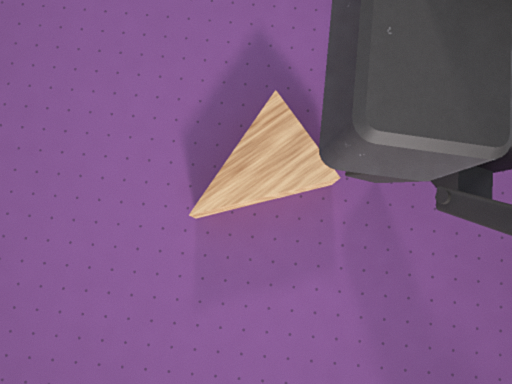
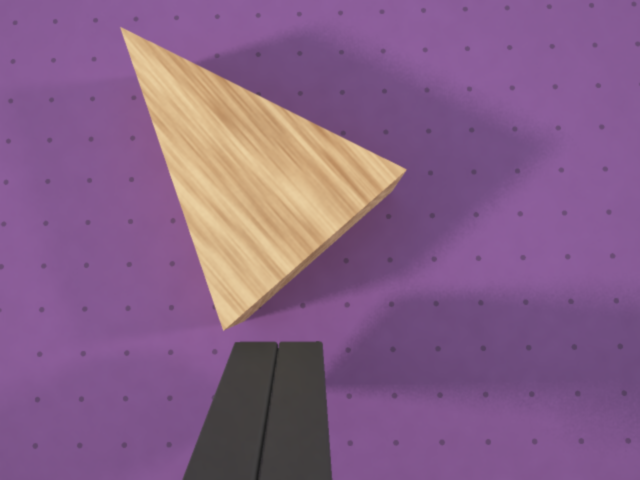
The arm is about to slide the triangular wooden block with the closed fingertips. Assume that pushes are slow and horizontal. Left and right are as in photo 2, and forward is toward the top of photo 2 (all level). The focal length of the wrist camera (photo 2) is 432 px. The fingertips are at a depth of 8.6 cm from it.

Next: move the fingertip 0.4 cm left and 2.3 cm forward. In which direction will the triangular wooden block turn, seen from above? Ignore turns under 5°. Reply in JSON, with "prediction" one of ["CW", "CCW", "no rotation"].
{"prediction": "CW"}
